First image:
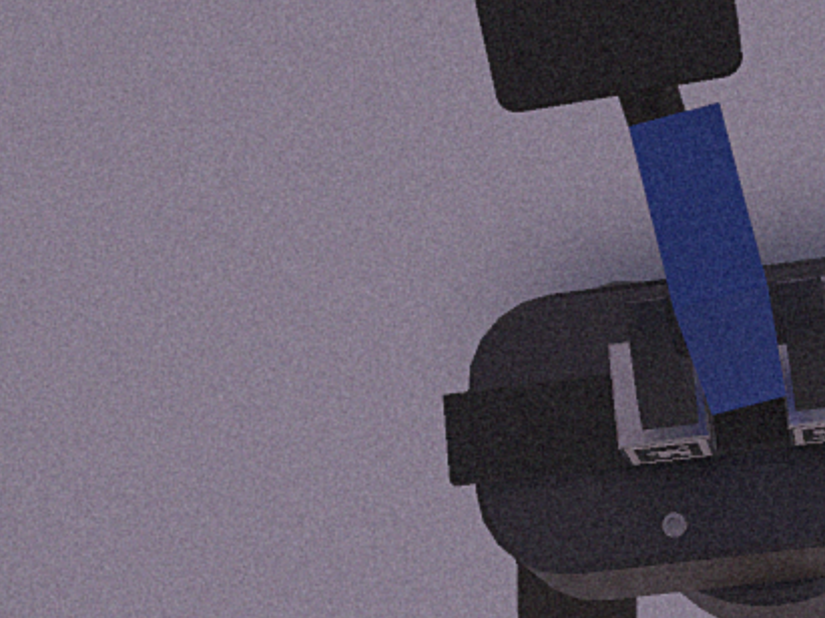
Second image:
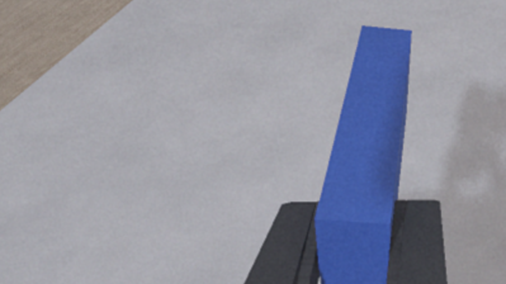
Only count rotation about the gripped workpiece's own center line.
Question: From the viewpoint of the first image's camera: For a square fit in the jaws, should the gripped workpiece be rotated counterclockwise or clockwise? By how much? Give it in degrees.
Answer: 8° clockwise
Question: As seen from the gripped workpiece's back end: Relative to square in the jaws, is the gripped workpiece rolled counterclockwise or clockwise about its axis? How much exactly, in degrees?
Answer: 8° clockwise
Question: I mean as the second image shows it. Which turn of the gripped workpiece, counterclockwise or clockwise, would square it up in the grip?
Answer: counterclockwise
